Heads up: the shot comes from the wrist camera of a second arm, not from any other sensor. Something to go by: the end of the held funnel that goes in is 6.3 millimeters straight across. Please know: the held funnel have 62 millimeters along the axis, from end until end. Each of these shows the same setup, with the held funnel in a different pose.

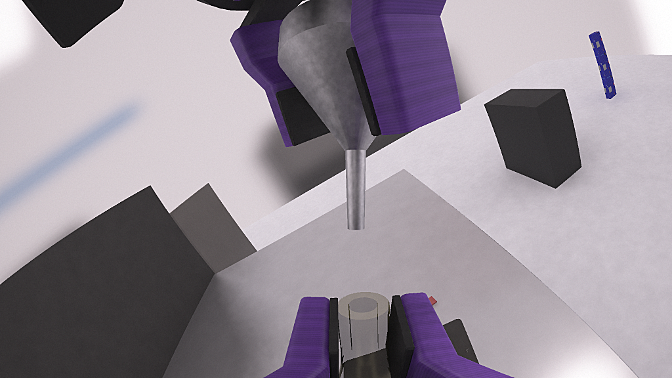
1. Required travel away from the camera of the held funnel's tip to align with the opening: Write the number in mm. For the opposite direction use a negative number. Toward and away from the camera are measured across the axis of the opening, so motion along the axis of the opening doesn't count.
-12
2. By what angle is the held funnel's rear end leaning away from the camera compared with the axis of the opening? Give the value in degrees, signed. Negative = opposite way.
8.8
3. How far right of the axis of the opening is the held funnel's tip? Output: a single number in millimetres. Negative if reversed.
-1

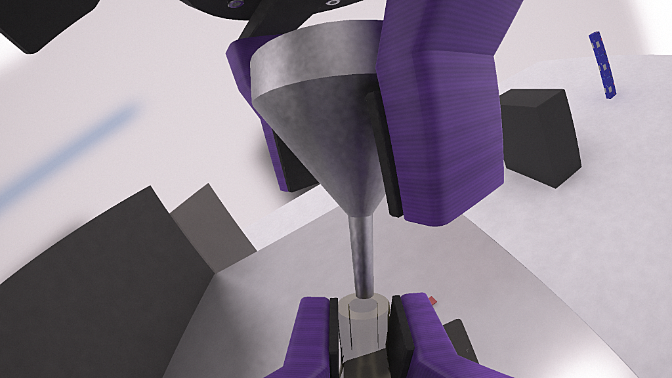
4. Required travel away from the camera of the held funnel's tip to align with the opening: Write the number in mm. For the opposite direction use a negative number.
0
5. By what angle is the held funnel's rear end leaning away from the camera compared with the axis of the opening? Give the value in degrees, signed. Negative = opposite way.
0.0
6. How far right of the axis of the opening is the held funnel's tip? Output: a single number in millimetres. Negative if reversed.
1

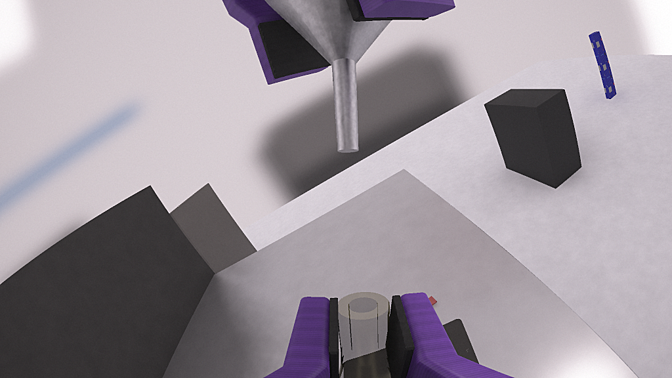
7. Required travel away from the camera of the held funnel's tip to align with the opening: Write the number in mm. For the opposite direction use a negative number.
1
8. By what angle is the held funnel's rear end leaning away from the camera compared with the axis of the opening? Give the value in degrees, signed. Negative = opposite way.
10.4
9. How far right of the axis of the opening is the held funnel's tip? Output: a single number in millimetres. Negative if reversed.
-1

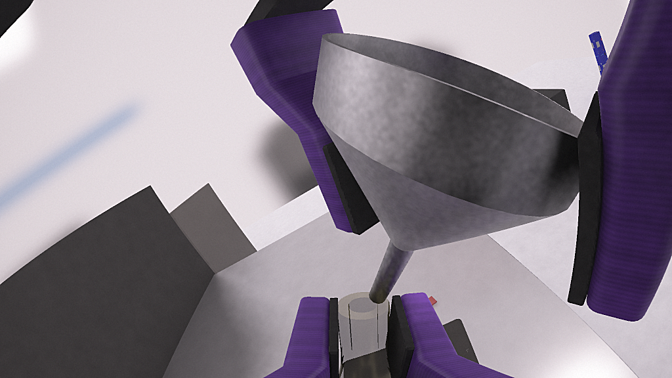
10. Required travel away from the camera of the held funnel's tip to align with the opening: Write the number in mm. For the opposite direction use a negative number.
-2
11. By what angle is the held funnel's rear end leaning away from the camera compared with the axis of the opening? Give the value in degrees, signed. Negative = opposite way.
-26.9
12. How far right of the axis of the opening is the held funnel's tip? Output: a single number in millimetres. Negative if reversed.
4

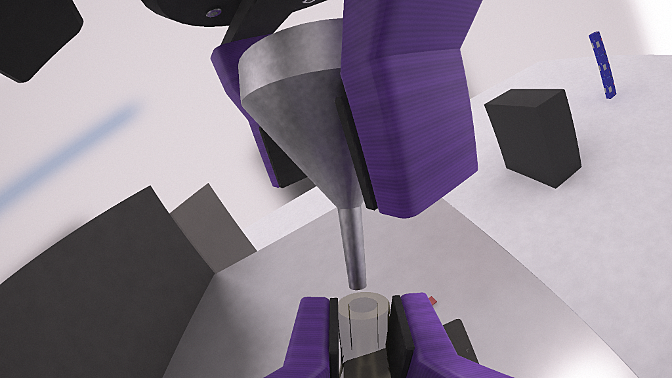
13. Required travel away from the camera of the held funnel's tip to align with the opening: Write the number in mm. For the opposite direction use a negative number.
-3
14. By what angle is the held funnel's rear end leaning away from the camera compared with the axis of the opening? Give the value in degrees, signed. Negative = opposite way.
1.0
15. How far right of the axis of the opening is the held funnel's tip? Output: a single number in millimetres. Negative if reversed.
-1

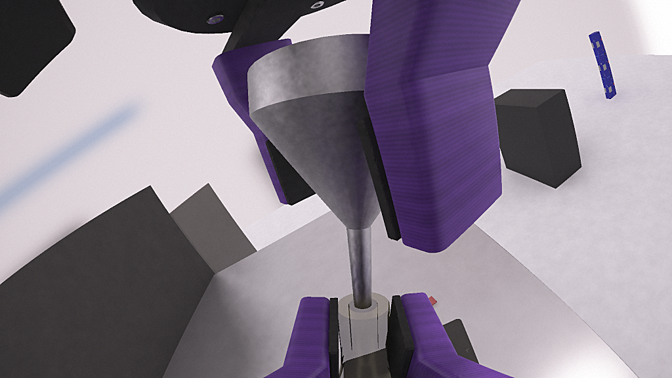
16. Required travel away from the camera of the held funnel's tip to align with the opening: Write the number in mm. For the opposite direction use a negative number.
0
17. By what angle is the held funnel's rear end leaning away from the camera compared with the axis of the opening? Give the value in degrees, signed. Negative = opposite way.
0.0
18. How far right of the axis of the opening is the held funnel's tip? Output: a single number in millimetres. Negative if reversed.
0
